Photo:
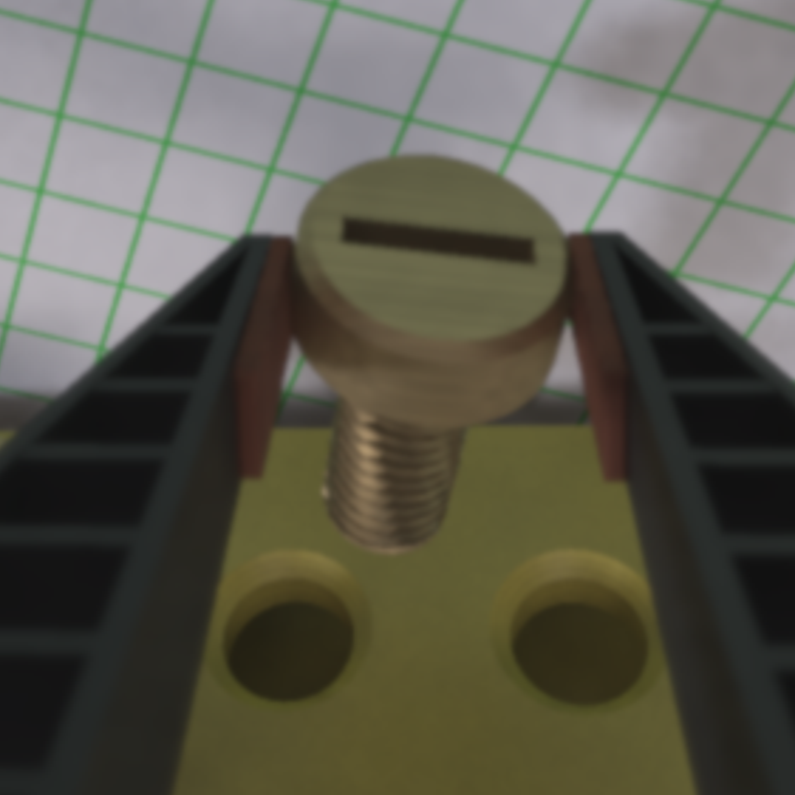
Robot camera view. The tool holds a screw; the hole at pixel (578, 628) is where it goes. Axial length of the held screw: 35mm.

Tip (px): (384, 501)
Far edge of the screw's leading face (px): (384, 449)
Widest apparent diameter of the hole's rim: 141 px
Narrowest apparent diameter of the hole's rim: 124 px
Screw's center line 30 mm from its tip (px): (430, 279)

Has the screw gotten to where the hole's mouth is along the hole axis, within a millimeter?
No
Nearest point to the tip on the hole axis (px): (579, 517)
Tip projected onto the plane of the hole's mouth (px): (396, 610)

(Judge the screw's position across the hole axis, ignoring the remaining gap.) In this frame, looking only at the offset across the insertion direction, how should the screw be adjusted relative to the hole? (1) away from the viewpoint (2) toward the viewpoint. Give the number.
2

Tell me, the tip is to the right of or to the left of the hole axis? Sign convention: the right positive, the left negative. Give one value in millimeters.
-17.8

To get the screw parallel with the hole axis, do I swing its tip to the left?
No

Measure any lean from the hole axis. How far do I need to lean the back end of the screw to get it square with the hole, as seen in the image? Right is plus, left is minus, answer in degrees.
-11°
